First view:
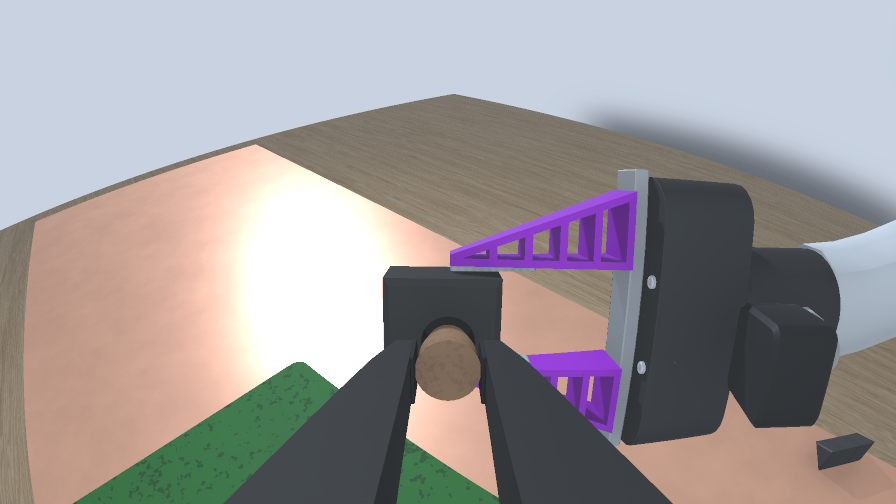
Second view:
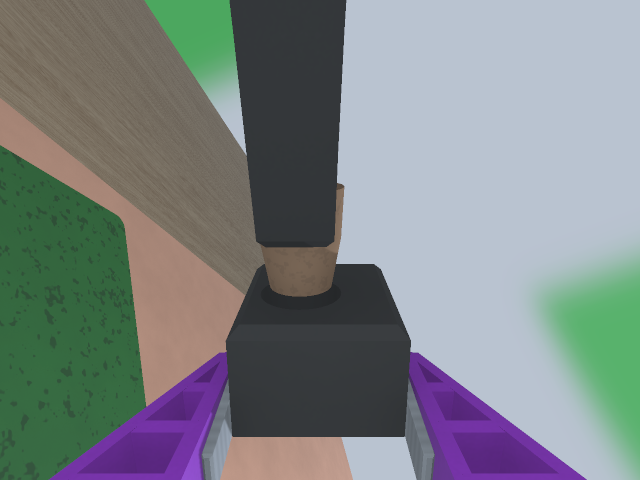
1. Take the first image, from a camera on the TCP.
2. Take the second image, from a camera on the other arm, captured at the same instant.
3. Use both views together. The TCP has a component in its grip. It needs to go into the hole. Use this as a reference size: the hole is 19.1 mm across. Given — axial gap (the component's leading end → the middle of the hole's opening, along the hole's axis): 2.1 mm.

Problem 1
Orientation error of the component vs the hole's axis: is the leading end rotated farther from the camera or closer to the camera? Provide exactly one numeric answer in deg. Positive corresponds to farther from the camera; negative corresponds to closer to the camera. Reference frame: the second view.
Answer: 0
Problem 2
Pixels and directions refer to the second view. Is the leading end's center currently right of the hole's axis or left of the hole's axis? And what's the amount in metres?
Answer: 0.000 m
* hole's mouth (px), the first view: (448, 342)
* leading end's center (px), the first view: (448, 344)
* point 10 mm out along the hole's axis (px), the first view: (448, 352)
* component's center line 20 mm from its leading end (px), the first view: (448, 367)
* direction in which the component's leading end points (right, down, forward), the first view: [0.00, -0.15, 0.99]
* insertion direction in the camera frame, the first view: [0.00, -0.15, 0.99]
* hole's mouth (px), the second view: (301, 292)
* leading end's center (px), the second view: (300, 284)
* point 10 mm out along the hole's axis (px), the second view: (300, 252)
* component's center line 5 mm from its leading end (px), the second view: (300, 264)
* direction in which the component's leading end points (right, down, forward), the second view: [0.00, 0.96, 0.27]
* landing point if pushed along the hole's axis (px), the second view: (301, 292)
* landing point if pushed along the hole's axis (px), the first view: (448, 342)
